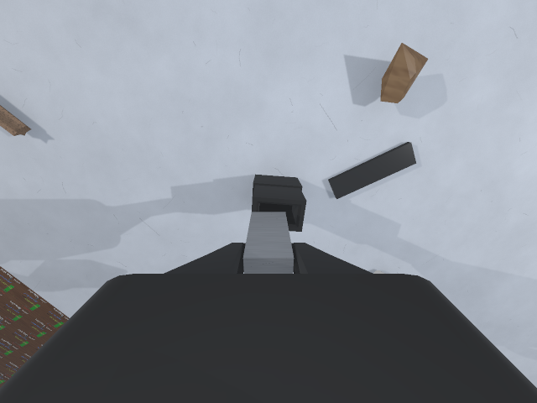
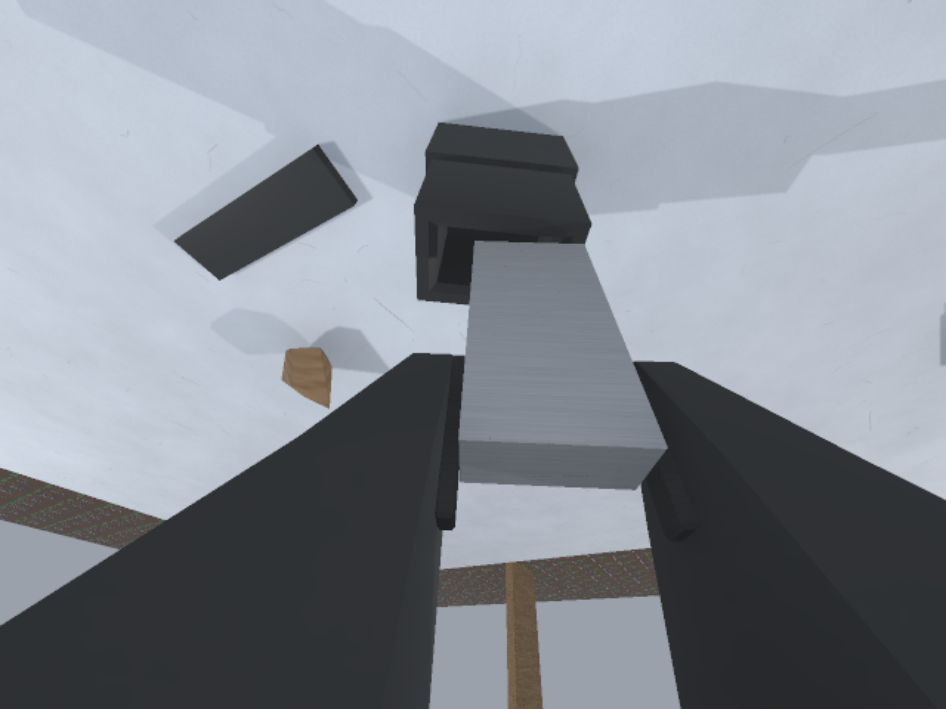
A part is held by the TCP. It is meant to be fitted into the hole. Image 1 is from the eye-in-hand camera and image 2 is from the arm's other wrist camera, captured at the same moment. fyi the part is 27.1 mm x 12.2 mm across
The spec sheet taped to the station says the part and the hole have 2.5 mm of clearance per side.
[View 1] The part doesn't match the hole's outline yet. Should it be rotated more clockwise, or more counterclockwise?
It should be rotated more clockwise.
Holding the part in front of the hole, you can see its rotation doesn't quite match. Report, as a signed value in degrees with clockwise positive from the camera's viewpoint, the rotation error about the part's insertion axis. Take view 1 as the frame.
-4 degrees
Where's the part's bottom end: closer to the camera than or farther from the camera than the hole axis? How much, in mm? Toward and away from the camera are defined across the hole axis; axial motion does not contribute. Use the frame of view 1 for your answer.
1.7 mm farther
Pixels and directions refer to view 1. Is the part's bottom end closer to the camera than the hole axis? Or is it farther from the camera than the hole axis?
farther
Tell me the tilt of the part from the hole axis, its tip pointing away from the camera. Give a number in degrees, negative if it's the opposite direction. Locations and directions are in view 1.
-2
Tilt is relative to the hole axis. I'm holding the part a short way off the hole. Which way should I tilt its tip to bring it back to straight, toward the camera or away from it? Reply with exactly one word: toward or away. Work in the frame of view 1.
away
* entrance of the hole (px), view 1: [278, 215]
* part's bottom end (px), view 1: [268, 218]
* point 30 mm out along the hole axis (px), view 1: [280, 233]
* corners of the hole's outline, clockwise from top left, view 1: [258, 203], [298, 206], [296, 225], [257, 223]
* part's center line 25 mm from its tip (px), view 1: [268, 235]
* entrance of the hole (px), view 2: [495, 265]
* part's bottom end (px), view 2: [526, 264]
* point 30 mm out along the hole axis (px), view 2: [496, 342]
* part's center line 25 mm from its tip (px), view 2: [534, 325]
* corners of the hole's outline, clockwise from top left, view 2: [436, 229], [563, 242], [547, 297], [435, 286]
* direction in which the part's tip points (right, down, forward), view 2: [0.04, -0.69, 0.72]
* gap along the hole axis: 2.4 mm
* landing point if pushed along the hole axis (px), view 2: [525, 259]
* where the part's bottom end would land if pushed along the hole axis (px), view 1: [268, 217]
